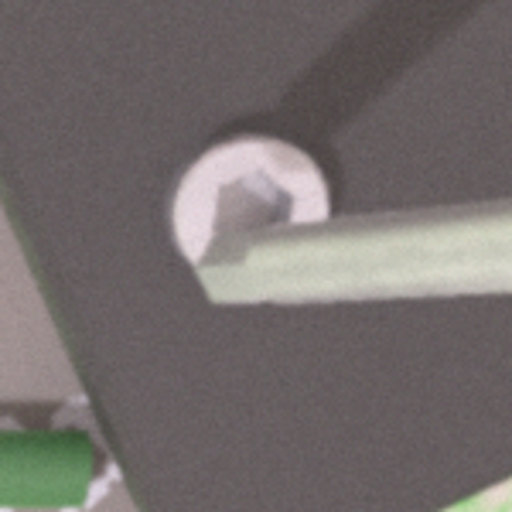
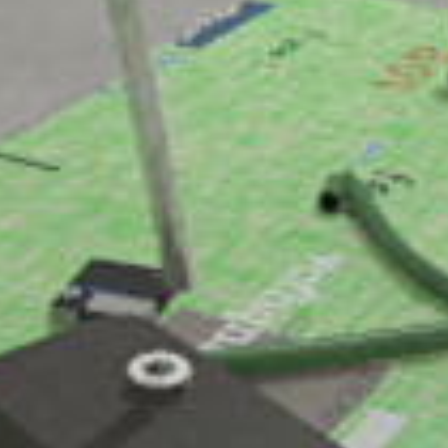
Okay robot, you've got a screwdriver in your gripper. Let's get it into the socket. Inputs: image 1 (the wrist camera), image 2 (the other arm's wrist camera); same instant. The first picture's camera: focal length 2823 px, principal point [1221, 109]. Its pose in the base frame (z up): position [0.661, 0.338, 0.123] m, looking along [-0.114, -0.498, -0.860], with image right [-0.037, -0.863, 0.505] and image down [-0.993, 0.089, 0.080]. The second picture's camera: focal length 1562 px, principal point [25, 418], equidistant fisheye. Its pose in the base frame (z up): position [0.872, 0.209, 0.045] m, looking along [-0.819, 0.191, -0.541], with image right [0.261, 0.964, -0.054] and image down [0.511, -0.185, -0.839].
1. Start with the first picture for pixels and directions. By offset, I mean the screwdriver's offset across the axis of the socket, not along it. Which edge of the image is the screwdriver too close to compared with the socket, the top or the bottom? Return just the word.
bottom
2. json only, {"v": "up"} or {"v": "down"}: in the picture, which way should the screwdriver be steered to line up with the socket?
{"v": "up"}
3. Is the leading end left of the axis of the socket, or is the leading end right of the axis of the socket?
left
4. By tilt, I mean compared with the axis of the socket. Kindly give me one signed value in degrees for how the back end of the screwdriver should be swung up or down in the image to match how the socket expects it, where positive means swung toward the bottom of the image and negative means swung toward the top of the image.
+8°
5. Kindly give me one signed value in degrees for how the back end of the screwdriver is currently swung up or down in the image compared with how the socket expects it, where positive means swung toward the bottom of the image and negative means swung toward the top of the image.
-8°
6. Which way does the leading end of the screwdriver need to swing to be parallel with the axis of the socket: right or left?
right
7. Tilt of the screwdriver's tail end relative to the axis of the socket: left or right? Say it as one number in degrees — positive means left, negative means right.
-11
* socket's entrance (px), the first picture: [254, 213]
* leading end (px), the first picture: [230, 268]
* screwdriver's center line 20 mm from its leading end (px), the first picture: [345, 258]
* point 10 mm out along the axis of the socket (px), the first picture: [282, 227]
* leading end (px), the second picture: [180, 286]
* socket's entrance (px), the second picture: [159, 367]
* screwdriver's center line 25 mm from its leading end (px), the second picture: [159, 179]
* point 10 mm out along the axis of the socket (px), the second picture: [158, 322]
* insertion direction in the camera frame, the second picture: [0.05, 0.84, 0.54]
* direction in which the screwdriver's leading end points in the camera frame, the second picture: [0.21, 0.71, 0.67]
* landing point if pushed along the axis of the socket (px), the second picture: [181, 358]
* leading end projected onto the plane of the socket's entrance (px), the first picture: [190, 242]
